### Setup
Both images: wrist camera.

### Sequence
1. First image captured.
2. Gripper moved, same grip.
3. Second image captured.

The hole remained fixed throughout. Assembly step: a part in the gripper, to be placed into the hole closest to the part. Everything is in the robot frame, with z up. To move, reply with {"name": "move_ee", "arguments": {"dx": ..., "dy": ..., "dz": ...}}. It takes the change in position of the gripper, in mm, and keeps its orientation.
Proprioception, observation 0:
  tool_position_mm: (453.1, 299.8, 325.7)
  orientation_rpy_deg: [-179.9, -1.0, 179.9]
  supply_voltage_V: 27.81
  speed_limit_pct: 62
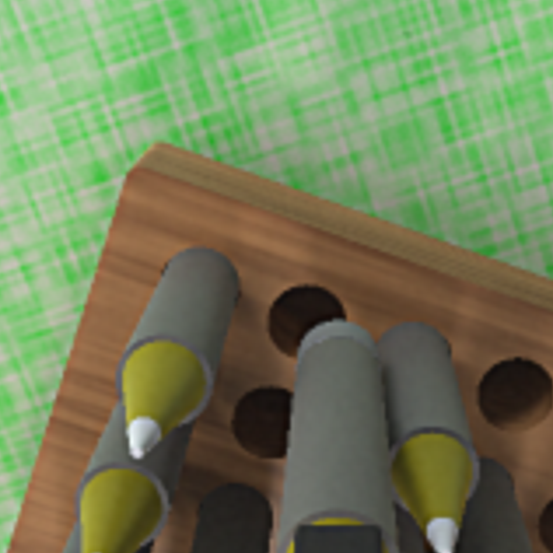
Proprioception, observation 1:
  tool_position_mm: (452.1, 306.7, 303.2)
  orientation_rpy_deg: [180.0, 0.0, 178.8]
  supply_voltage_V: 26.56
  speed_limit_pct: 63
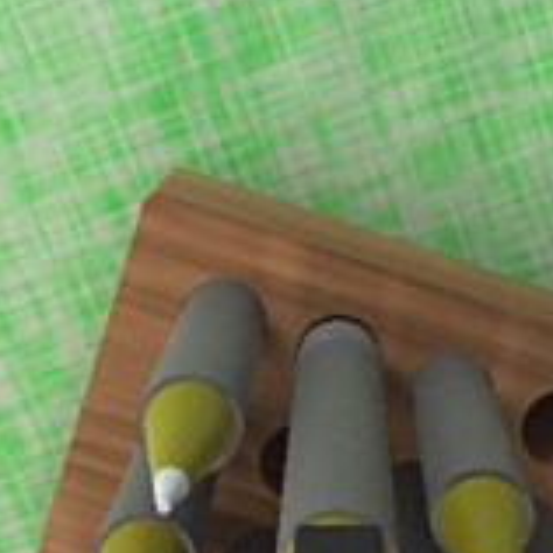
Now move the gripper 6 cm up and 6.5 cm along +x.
{"name": "move_ee", "arguments": {"dx": 65.0, "dy": 0.0, "dz": 60.0}}
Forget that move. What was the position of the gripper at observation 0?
(453.1, 299.8, 325.7)
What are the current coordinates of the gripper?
(452.1, 306.7, 303.2)
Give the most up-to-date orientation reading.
[180.0, 0.0, 178.8]
